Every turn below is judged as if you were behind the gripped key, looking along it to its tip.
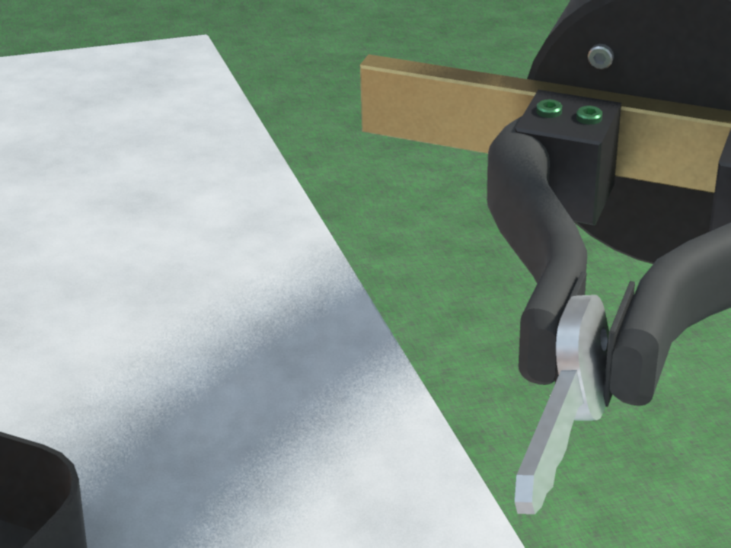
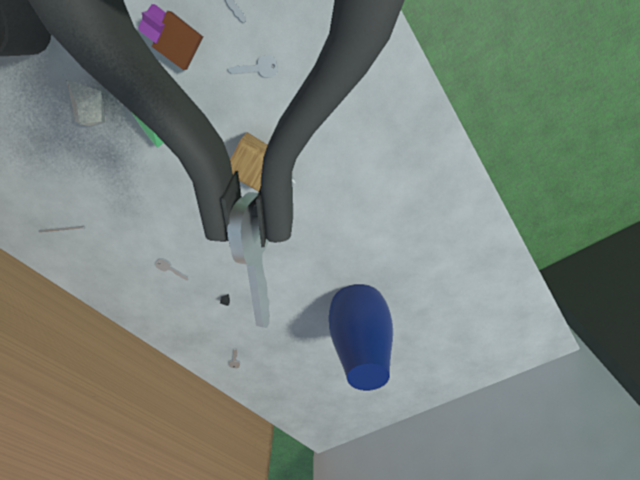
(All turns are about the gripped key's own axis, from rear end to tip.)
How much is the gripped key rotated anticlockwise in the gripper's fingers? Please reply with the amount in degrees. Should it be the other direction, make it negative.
-15
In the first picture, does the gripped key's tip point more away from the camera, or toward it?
toward
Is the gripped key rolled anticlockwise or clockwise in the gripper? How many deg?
15 deg clockwise
